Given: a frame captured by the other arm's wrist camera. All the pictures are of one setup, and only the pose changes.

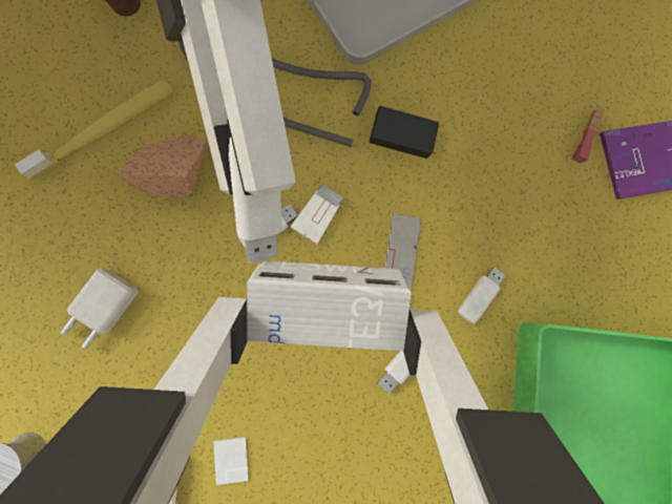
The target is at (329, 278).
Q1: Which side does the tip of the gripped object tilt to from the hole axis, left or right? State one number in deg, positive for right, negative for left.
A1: 2
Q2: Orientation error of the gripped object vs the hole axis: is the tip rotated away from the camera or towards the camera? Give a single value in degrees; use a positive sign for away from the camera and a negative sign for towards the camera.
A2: 16
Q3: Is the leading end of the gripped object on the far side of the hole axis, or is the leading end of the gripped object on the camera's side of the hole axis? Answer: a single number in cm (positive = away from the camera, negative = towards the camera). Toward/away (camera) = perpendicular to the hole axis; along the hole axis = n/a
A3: 1.94
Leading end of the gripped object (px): (261, 257)
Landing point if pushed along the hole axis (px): (261, 260)

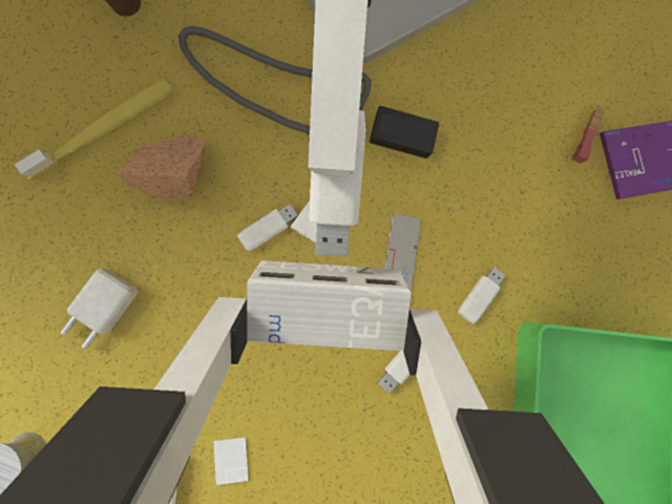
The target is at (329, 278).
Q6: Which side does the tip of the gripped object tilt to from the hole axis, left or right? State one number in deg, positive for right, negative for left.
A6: 0
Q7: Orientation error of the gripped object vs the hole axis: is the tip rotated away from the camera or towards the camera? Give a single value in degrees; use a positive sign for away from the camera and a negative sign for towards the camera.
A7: 0
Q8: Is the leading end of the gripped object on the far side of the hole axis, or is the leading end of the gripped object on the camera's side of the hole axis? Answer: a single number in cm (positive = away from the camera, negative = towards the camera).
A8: 0.00
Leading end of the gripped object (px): (331, 253)
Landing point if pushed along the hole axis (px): (329, 278)

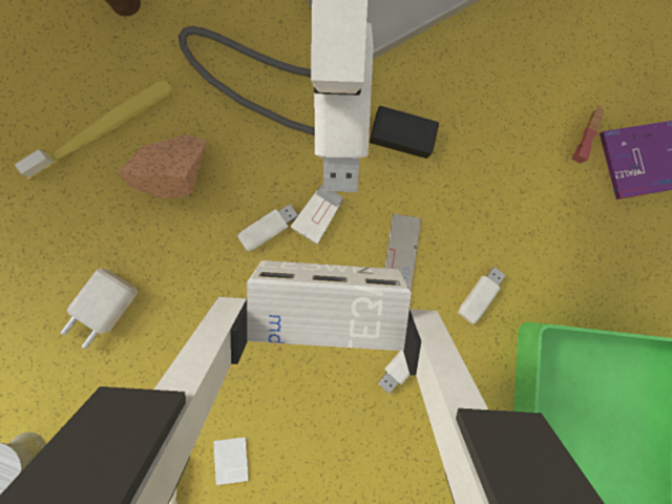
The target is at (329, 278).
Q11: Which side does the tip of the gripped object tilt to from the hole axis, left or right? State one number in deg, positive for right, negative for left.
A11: 3
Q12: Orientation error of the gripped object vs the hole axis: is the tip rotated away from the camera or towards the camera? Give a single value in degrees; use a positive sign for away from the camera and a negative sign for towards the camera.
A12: 7
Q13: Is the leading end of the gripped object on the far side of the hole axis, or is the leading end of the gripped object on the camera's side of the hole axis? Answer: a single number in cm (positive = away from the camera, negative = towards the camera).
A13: -0.23
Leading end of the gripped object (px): (340, 190)
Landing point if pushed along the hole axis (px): (334, 281)

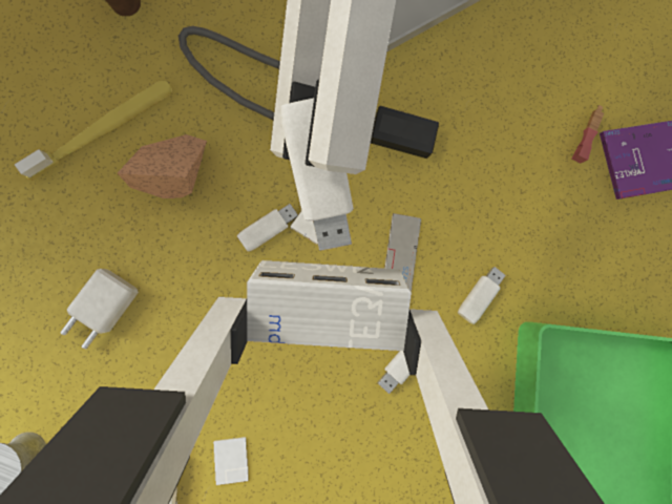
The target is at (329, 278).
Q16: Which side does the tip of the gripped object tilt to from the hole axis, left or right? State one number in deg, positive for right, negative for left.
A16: 15
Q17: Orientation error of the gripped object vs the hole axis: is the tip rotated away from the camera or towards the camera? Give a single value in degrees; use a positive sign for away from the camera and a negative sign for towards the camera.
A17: 4
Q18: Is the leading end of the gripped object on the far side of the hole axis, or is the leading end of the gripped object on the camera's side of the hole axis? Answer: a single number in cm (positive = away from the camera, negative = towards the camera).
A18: -0.14
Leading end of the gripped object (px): (335, 245)
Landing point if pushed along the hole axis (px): (333, 280)

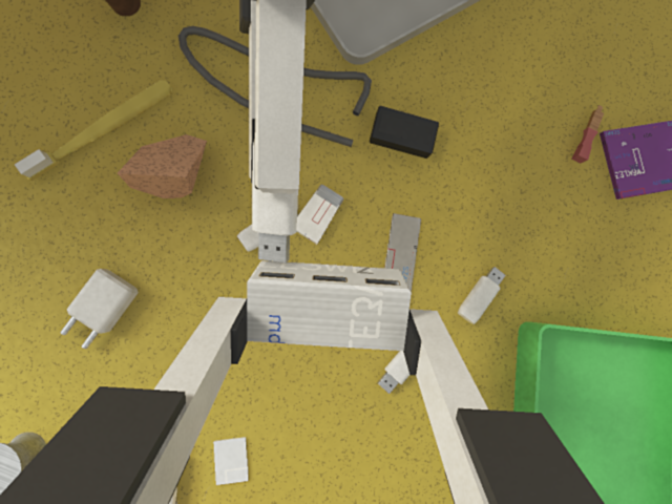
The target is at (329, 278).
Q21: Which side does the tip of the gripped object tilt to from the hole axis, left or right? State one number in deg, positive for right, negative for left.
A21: 0
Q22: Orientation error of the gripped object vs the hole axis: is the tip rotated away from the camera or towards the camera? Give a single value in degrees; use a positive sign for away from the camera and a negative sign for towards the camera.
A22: 0
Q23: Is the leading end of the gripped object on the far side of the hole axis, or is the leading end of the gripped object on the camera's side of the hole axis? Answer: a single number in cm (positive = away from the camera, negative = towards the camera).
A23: 1.68
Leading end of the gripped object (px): (273, 259)
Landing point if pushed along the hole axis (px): (273, 262)

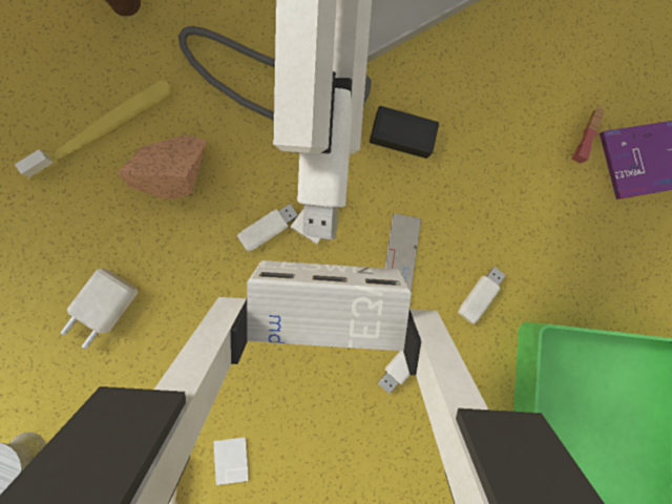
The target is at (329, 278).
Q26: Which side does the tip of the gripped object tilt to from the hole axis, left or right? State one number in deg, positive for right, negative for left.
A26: 0
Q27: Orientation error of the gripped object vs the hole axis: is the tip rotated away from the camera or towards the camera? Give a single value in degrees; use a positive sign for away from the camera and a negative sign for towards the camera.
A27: -3
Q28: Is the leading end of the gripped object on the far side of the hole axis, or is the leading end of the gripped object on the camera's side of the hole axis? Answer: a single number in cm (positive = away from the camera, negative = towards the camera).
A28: 0.04
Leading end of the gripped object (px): (319, 236)
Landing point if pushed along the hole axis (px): (317, 277)

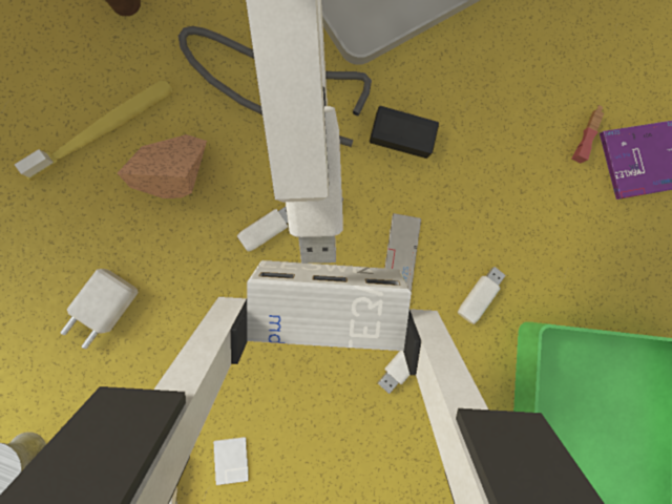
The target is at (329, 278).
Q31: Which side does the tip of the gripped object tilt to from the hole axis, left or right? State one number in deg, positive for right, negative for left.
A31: 6
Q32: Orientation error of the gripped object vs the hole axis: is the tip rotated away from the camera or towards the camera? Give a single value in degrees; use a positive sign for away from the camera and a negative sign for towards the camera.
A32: 17
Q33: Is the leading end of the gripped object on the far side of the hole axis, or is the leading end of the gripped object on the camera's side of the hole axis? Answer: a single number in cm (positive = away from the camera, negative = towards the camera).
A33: -0.84
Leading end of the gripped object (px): (319, 259)
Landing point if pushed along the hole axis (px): (317, 286)

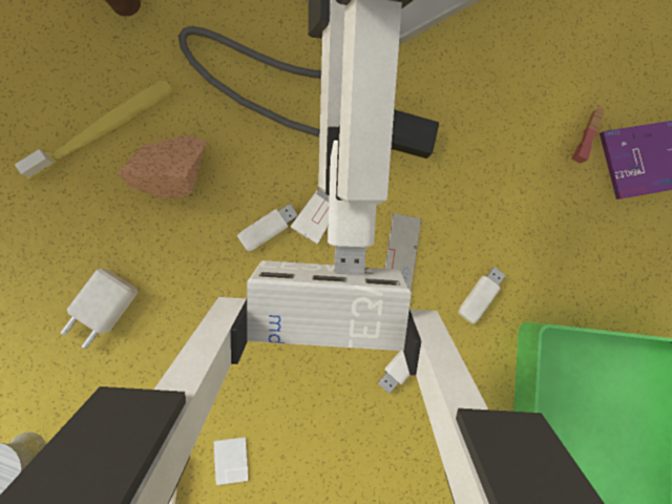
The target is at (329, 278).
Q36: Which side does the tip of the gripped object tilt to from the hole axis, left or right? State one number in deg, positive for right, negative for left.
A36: 1
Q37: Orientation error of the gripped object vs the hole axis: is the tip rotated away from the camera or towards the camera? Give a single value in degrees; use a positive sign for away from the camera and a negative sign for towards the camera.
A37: 0
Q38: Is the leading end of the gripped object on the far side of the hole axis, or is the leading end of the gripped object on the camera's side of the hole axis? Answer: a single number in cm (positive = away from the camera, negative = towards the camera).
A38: 0.78
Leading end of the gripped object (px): (349, 272)
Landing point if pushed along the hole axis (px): (349, 273)
